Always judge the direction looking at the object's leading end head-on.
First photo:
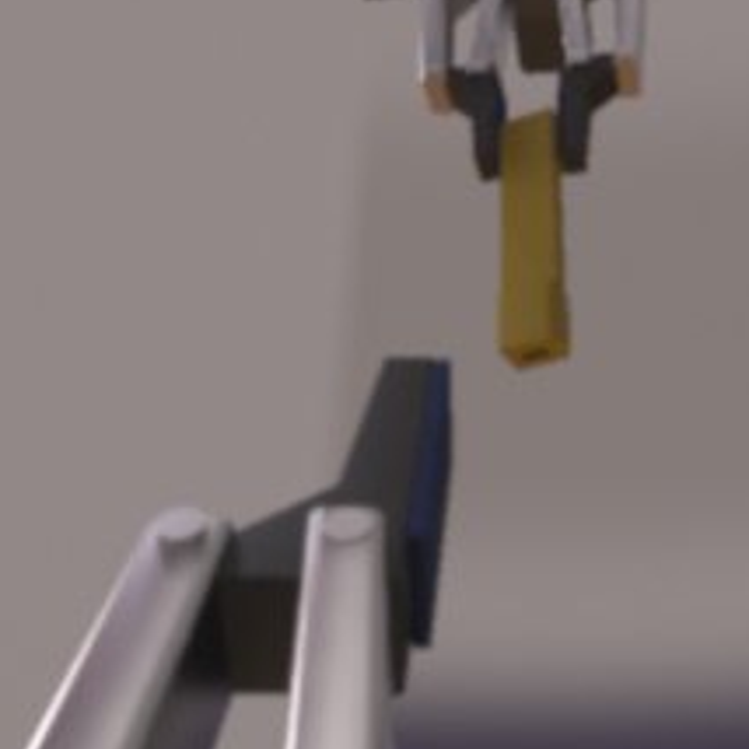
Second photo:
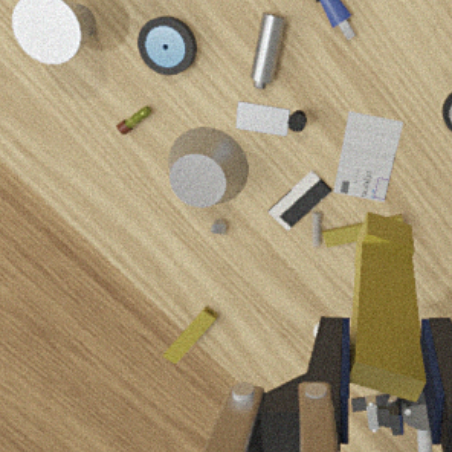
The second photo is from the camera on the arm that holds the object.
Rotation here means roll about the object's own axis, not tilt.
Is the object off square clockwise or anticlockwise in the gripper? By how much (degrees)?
Anticlockwise, 18°

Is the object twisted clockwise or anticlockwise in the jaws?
Anticlockwise

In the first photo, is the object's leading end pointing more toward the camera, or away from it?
Toward
